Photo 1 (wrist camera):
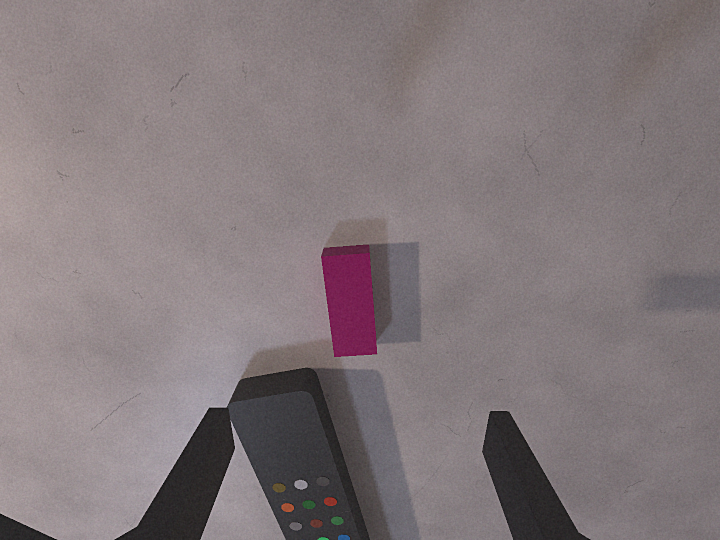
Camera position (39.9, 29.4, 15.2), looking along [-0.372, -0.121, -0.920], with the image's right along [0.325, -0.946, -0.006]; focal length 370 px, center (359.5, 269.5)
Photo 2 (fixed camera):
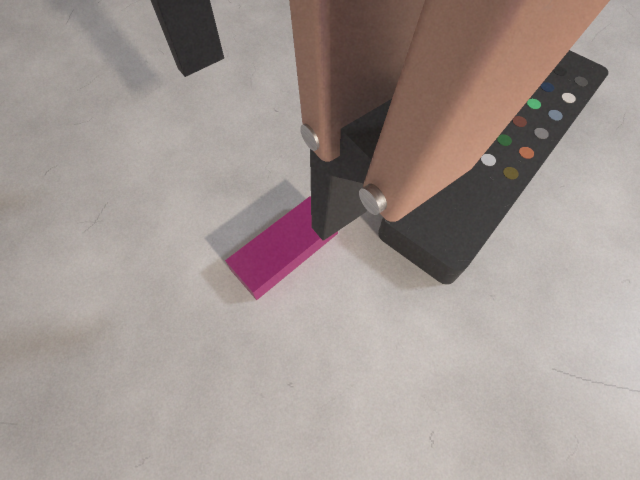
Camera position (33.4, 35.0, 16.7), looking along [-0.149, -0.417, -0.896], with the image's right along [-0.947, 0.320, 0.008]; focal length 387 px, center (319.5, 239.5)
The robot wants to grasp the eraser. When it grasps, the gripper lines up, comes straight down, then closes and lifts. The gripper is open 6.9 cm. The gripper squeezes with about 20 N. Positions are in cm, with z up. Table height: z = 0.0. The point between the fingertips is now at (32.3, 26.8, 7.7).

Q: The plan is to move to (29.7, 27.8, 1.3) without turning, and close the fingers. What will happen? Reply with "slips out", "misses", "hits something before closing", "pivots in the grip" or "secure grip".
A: misses

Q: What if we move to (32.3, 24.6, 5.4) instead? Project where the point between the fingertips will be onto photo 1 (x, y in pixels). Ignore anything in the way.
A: (421, 394)

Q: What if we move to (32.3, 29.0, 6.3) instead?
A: (290, 376)
